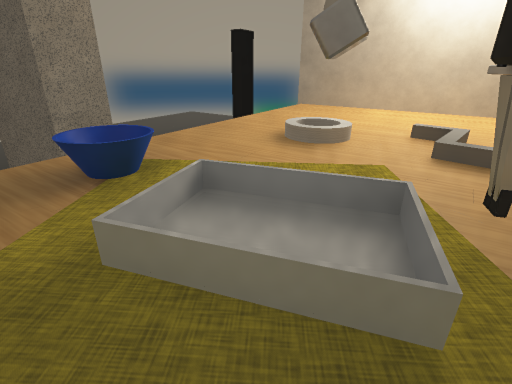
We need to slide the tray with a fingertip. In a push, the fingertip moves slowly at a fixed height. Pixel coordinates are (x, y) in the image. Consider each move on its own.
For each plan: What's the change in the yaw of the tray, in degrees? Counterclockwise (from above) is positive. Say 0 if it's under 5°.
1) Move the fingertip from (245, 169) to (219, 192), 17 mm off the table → 19
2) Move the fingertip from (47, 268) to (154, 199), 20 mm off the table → -24
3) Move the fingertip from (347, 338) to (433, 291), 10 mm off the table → 17
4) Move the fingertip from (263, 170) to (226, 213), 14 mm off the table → 28
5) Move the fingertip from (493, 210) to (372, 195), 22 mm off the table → 6
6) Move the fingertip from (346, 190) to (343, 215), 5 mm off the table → -12
